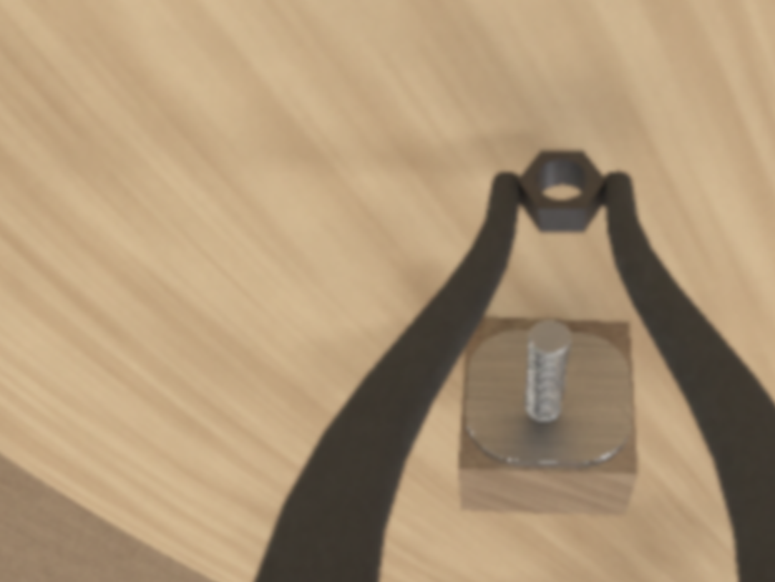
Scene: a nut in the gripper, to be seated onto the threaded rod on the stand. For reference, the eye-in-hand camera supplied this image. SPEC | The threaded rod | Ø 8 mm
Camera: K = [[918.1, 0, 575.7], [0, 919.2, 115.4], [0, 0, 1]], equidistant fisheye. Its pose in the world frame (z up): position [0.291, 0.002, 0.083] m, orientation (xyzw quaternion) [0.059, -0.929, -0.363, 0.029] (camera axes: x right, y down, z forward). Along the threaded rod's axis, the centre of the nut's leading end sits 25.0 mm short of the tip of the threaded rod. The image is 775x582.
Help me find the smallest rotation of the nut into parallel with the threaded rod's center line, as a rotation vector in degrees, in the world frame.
[3, 0, -4]
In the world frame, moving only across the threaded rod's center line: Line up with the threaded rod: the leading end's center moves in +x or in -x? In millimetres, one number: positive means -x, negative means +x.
-0.7
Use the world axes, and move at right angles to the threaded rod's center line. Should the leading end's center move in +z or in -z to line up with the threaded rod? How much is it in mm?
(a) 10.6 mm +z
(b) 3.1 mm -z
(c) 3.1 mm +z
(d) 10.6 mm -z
a
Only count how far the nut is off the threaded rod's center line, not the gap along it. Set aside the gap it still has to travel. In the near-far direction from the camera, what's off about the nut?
It's too far from the camera.
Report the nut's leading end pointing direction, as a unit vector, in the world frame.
[-0.13, 0.99, -0.05]
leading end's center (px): (562, 204)
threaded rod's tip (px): (549, 336)
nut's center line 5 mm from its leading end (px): (561, 185)
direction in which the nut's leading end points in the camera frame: [0.00, 0.70, 0.71]
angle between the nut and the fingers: 63°
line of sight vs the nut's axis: 39°
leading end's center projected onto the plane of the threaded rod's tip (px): (554, 290)
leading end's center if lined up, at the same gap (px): (557, 252)
